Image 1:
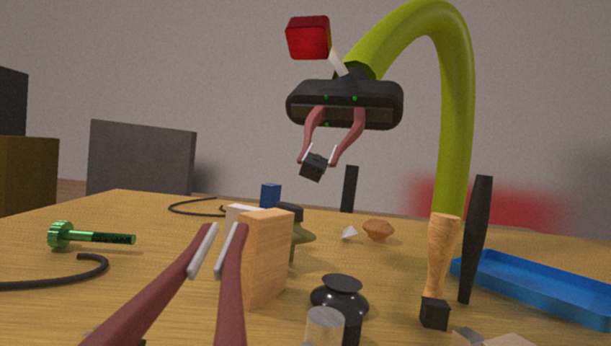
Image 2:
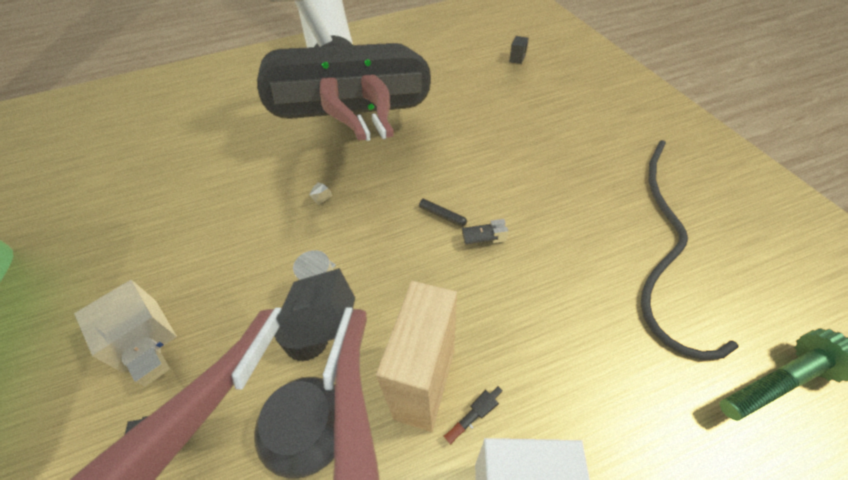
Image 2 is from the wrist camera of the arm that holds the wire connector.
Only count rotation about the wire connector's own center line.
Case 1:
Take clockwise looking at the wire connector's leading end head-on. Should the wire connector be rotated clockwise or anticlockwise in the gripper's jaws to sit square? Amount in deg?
Anticlockwise, 19 deg

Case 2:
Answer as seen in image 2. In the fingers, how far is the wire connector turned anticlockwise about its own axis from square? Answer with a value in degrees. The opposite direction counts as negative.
19

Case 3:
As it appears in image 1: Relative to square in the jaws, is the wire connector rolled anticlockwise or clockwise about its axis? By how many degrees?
Clockwise, 19 deg

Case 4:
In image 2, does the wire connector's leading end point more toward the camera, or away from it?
Away

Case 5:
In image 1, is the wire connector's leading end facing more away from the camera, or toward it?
Toward
